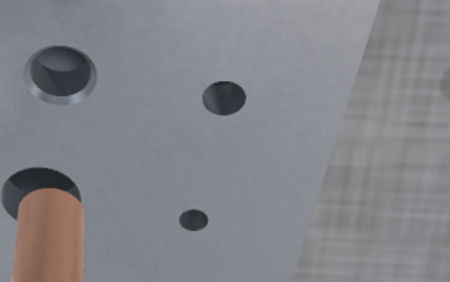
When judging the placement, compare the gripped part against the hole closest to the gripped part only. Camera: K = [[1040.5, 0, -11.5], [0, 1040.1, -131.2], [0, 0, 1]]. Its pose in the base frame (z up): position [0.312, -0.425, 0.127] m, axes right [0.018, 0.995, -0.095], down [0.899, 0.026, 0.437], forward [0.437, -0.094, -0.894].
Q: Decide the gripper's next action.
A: It's lined up and straight, so guide it straight in.

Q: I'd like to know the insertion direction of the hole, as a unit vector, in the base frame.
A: [0.00, 0.00, -1.00]

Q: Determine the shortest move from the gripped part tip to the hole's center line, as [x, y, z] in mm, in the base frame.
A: [-0.3, 0.2, 0.0]

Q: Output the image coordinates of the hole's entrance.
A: (60, 75)

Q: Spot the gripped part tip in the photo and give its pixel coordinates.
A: (51, 213)

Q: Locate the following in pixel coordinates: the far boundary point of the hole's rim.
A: (58, 100)

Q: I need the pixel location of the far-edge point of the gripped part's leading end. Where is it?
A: (49, 237)

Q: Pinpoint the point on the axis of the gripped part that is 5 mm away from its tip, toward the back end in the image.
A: (48, 248)

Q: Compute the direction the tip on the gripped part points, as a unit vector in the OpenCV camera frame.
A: [0.10, -0.44, 0.89]

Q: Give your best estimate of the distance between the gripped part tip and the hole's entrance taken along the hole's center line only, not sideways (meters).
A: 0.0239 m

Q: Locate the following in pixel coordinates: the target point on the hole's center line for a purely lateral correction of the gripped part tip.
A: (52, 211)

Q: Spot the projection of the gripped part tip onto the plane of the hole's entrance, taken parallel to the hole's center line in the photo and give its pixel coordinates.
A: (58, 77)

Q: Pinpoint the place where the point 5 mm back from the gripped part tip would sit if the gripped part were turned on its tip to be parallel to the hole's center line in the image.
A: (49, 248)
